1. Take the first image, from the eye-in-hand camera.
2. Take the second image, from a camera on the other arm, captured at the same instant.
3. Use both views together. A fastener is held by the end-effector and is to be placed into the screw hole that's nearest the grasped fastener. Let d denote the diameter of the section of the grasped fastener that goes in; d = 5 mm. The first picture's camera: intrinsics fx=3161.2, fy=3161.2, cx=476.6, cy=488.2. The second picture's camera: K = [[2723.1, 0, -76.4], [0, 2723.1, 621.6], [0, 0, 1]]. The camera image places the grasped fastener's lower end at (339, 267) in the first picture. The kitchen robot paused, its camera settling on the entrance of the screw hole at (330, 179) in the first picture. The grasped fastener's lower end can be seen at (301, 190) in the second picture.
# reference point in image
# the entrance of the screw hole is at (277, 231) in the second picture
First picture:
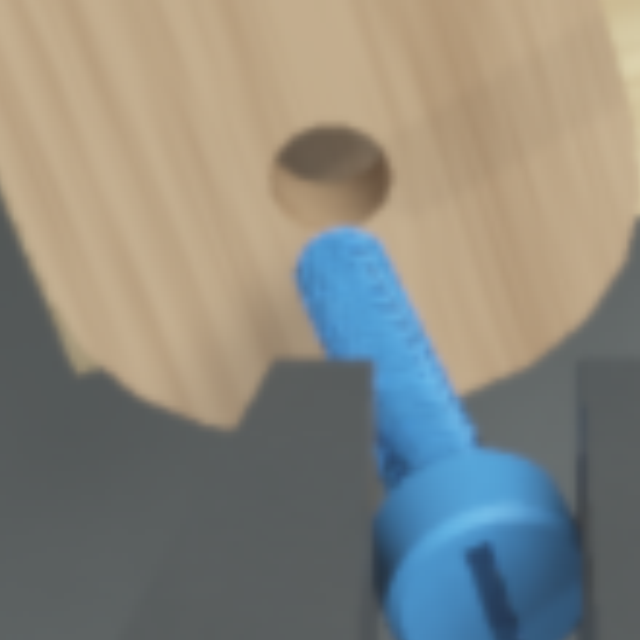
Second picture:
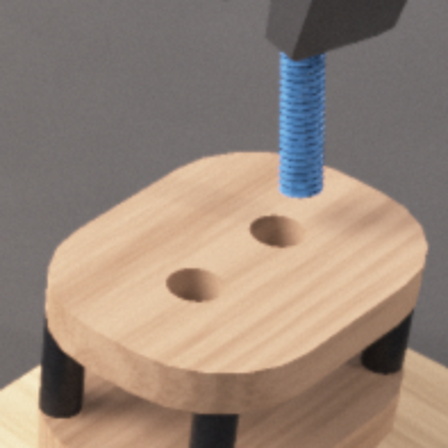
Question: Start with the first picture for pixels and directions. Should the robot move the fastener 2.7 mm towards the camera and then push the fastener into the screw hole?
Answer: No. Tilt the fastener's back end 11° left, pivoting on its tip. Then make that move, and push it straight in.
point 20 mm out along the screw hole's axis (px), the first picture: (348, 387)
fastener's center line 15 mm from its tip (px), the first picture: (413, 425)
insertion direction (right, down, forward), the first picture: [-0.08, -0.56, 0.82]
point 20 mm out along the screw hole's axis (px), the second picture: (300, 73)
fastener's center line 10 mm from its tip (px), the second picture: (302, 104)
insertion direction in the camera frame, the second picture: [-0.03, 0.74, 0.67]
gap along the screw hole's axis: 4.4 mm
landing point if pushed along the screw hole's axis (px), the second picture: (296, 223)
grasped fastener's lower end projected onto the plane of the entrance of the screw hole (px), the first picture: (335, 225)
